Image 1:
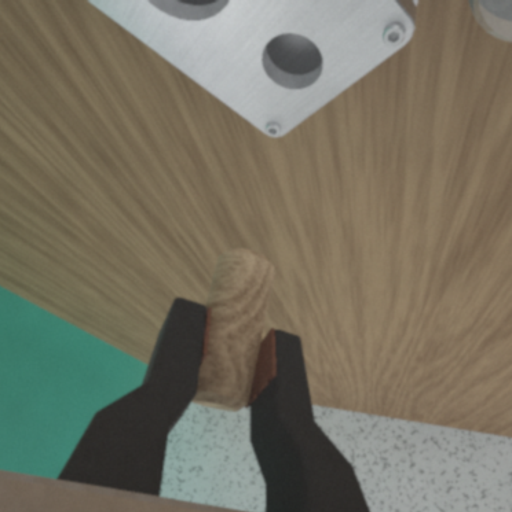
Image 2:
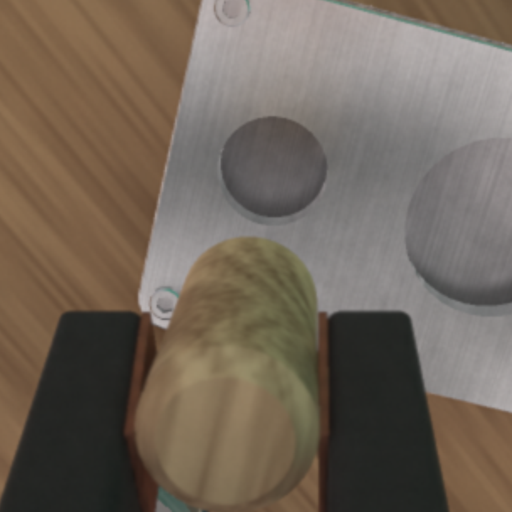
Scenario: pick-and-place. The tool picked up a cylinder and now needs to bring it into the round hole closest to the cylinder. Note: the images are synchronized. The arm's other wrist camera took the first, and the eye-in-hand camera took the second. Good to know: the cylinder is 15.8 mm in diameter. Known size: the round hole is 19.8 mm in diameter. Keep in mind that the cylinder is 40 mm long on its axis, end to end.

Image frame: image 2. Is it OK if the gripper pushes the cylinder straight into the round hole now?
Yes. It's lined up and straight, so slide it straight in.
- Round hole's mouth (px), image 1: (292, 63)
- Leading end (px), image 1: (248, 259)
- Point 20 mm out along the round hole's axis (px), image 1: (280, 112)
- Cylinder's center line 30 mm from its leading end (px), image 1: (223, 366)
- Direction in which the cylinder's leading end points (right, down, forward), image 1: [0.20, -0.94, 0.29]
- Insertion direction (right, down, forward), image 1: [0.20, -0.94, 0.29]
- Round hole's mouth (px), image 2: (272, 172)
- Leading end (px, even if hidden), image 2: (250, 296)
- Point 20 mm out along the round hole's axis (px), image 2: (268, 196)
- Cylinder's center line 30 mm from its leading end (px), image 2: (233, 396)
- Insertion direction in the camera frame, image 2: [0.00, -0.35, 0.94]
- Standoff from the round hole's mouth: 71 mm
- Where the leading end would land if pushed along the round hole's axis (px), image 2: (272, 176)
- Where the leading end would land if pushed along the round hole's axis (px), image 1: (293, 61)
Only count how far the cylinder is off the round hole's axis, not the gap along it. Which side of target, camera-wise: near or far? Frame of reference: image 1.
Near.
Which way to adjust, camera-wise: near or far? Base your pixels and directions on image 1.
Far.
